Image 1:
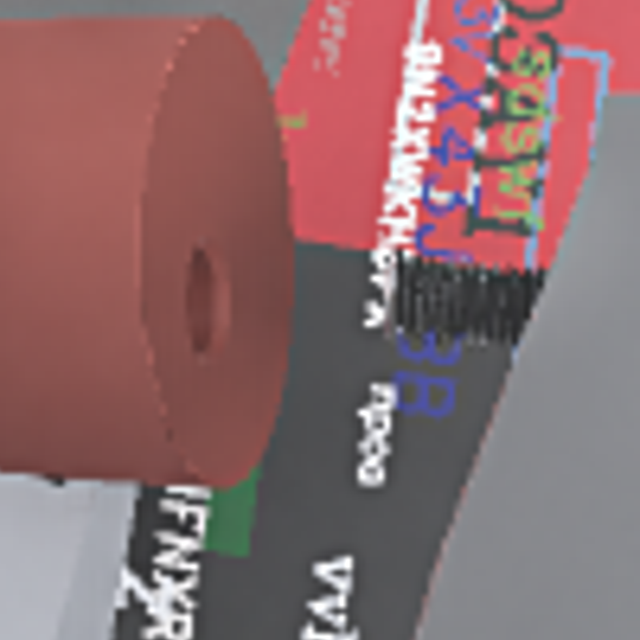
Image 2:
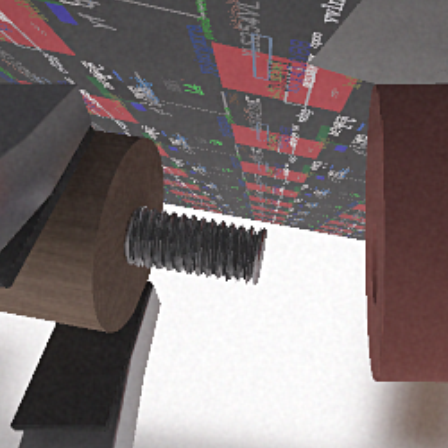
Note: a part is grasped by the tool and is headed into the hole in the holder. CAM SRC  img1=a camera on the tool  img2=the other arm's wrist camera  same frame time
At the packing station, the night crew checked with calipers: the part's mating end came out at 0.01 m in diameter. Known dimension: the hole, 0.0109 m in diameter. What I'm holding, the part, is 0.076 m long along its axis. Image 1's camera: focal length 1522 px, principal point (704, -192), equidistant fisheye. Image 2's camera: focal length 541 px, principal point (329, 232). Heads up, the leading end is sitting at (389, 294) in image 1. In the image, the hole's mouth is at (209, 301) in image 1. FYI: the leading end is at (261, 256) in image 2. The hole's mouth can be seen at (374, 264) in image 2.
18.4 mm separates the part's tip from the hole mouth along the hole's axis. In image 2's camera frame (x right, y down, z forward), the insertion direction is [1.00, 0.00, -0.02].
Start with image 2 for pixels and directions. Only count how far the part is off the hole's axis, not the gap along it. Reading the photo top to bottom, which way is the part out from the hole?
Toward the top
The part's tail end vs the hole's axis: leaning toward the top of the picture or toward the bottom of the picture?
Up
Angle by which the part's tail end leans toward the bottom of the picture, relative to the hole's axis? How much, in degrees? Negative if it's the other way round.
-9.6
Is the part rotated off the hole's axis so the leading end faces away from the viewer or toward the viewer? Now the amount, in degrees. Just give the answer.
Away, 4.2°
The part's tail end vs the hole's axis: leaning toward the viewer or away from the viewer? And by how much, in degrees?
Toward, 4.2°
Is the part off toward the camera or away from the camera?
away from the camera
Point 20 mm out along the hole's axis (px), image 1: (402, 304)
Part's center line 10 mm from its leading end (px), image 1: (490, 303)
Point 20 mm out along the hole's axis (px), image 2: (251, 264)
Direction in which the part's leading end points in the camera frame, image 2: [0.98, 0.17, 0.05]
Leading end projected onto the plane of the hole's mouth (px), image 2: (374, 256)
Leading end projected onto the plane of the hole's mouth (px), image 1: (213, 292)
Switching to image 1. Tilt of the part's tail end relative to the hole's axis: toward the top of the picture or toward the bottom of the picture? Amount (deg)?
Down, 5.3°
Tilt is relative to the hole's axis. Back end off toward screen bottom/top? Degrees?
Toward screen bottom, 5.3°
